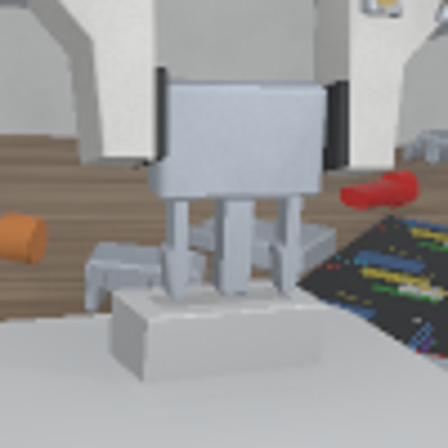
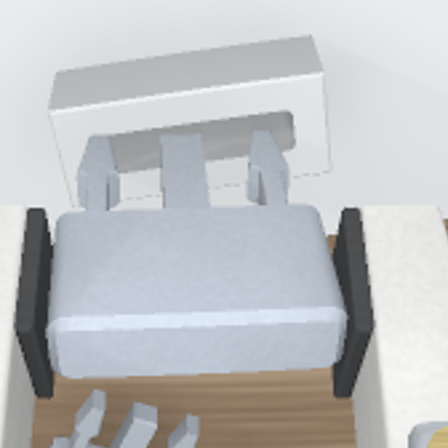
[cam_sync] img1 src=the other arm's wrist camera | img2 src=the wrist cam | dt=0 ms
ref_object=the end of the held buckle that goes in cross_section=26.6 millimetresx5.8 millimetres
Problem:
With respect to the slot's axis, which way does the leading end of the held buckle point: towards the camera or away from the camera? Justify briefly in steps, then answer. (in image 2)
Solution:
Leading end at [180, 151]
30 mm back along its center line: [194, 303]
If it were straight, that would be at [185, 296]
The difference has a component of 7.5 px away from the camera
At about 7.21 px/mm, that's 7.5 / 7.21 = 1.0 mm
Its tail end leans asin(1.0 / 30) = 2° that way, so its leading end points towards the camera
Answer: towards

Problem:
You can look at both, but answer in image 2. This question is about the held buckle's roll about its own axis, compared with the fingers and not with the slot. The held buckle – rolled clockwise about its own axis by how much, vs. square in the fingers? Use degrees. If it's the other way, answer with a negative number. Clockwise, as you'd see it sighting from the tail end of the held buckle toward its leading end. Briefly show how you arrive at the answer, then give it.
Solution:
Across its leading end, its midline runs from [89, 153] to [270, 148]
Square in the fingers, that would run from [89, 154] to [270, 148]
So it's rolled about 0°
Answer: 0

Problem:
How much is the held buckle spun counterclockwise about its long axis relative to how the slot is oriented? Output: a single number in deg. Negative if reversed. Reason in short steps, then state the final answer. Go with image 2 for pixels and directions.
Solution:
Across its leading end, its midline runs from [89, 153] to [270, 148]
Matched to the slot, that would run from [91, 164] to [270, 137]
So it's rolled about 8° clockwise
Answer: -8

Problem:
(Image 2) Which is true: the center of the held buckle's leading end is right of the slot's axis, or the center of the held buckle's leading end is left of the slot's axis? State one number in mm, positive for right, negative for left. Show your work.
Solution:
Leading end at [180, 151], slot at [193, 143]
Gap along the axis ≈ 1.1 mm
Pushed straight in, it lands at [180, 146]
Its miss has a component of 13.2 px left
Scale that way ≈ 7.54 px/mm
Offset = 13.2 / 7.54 = 1.8 mm
Answer: -1.8

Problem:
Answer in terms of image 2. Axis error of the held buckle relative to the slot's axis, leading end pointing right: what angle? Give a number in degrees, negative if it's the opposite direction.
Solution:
-2

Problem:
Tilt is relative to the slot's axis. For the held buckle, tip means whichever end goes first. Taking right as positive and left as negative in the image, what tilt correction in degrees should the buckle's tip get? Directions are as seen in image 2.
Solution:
2°

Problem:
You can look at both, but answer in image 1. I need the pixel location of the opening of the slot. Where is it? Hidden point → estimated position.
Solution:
[221, 296]

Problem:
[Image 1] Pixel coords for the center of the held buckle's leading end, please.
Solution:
[229, 290]

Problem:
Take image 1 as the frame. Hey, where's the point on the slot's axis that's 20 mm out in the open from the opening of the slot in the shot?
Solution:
[231, 189]

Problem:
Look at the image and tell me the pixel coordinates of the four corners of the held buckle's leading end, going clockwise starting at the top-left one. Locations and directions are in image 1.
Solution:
[162, 288], [284, 282], [296, 291], [171, 298]

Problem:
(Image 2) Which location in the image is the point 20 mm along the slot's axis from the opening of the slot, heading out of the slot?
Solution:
[198, 231]

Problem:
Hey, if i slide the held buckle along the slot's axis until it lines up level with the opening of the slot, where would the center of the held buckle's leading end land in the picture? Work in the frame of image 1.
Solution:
[229, 295]

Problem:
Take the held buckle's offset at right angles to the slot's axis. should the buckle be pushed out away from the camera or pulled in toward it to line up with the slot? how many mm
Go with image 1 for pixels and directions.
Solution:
pulled in toward the camera, 1.1 mm
